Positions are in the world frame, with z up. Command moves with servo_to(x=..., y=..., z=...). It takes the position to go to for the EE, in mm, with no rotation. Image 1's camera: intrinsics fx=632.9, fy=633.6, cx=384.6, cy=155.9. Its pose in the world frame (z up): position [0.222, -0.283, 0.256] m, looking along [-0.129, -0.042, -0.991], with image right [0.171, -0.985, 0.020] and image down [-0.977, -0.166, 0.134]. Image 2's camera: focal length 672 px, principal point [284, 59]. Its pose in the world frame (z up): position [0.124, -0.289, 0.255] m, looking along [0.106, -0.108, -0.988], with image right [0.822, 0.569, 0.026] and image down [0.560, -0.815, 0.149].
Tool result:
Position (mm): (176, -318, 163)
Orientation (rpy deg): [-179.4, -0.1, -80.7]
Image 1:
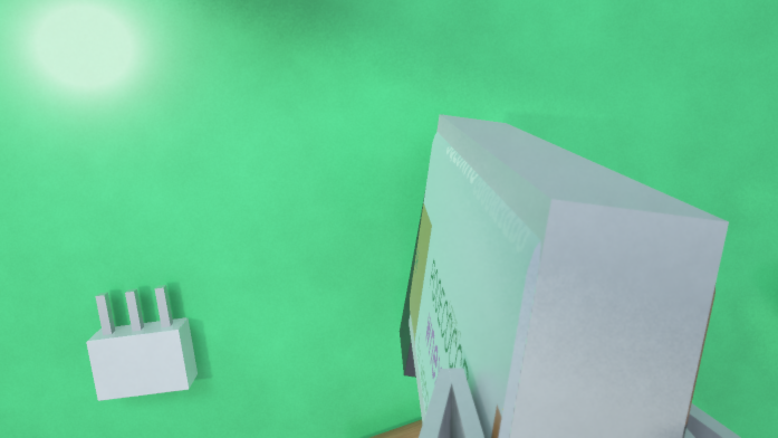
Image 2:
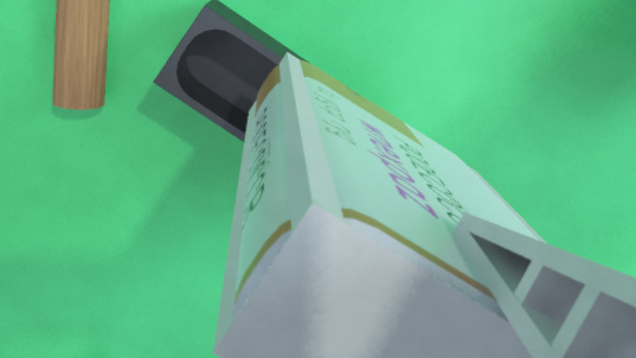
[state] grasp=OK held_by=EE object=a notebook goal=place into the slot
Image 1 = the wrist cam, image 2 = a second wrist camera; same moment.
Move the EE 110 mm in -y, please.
servo_to(x=176, y=-428, z=163)
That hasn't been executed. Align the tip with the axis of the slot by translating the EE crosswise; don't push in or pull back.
servo_to(x=152, y=-328, z=163)
